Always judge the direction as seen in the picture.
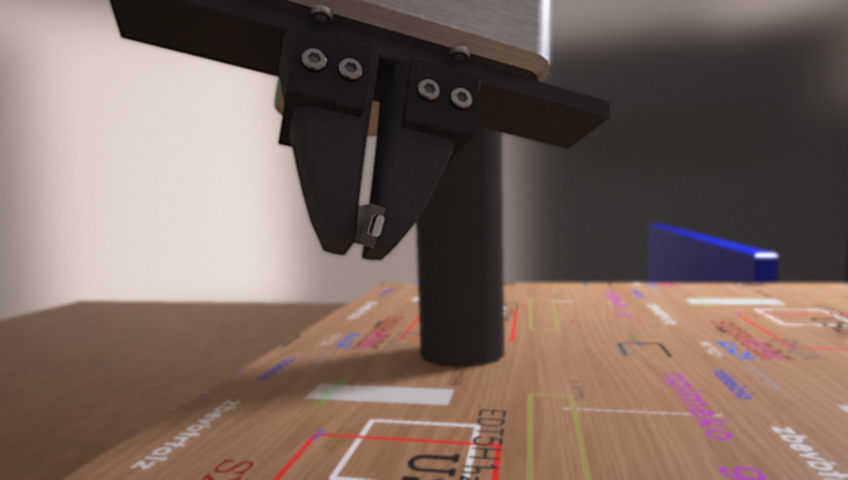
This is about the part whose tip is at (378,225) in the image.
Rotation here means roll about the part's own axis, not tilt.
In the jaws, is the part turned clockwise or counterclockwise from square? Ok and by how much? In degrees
6 degrees clockwise
